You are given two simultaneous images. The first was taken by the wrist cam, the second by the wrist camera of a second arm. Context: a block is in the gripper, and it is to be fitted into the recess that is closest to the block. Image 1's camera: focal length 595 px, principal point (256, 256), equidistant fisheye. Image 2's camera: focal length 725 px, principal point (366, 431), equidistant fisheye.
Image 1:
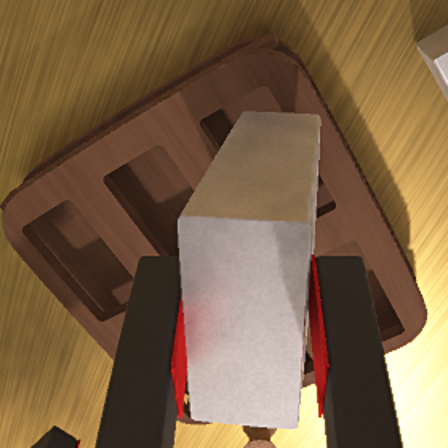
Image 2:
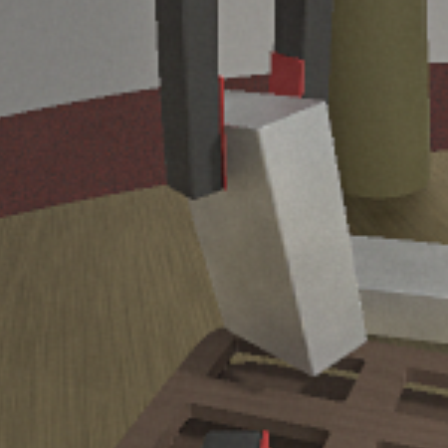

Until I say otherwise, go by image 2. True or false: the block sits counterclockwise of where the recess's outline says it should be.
False.
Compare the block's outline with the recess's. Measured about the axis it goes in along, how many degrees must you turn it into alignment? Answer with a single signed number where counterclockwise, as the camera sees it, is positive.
+30 degrees
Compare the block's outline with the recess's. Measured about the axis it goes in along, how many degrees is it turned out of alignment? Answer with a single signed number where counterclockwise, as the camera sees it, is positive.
-30 degrees
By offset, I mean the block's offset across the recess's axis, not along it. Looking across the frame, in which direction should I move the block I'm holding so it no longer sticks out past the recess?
To the left.
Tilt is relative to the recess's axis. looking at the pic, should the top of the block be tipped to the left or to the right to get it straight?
right
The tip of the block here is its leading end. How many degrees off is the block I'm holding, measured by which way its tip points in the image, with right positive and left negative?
9°
